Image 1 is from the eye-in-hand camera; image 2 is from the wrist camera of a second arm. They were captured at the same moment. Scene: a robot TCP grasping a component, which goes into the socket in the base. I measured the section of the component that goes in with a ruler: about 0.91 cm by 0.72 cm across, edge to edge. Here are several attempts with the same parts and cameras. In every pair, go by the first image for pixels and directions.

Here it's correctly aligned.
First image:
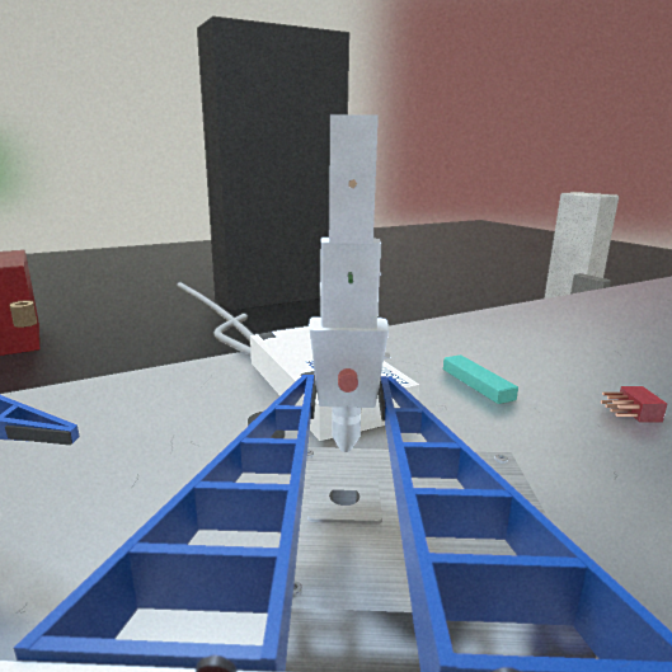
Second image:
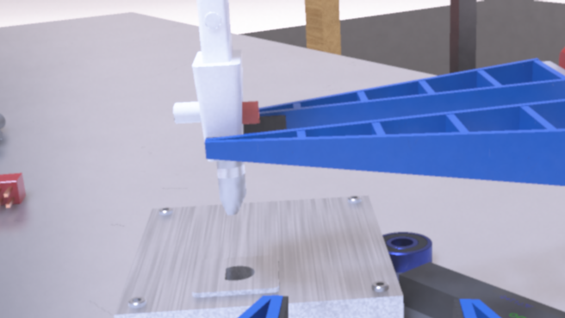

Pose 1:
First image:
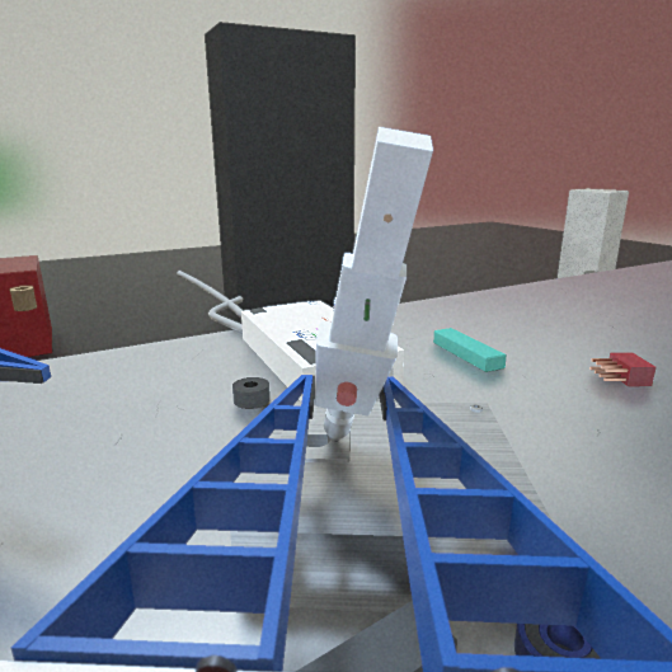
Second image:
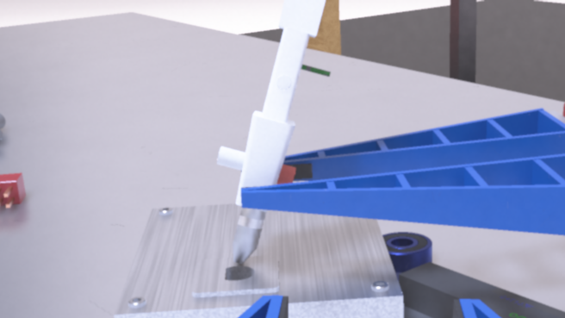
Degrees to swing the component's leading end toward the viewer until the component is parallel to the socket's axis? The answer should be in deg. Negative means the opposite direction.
19
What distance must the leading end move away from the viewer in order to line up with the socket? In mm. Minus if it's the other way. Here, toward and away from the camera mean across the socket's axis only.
0.4
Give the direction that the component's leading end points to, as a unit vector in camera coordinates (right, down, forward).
[-0.13, 0.78, 0.61]

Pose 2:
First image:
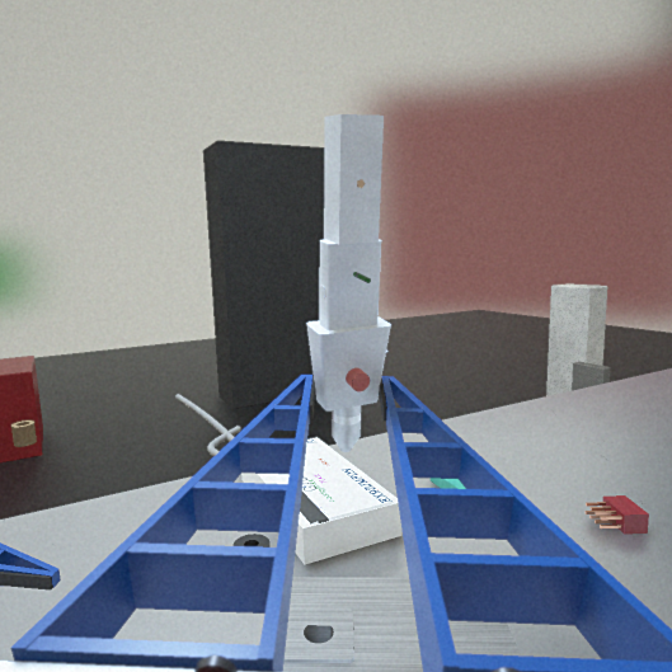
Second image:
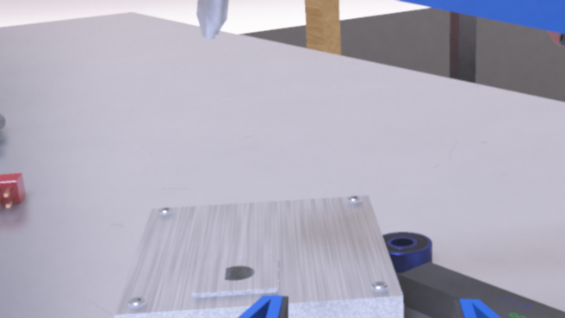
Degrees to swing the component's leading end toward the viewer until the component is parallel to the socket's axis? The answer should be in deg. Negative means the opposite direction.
10
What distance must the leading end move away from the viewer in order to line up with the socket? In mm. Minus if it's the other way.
-2.5
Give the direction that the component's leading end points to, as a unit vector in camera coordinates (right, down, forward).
[0.00, 0.94, 0.34]
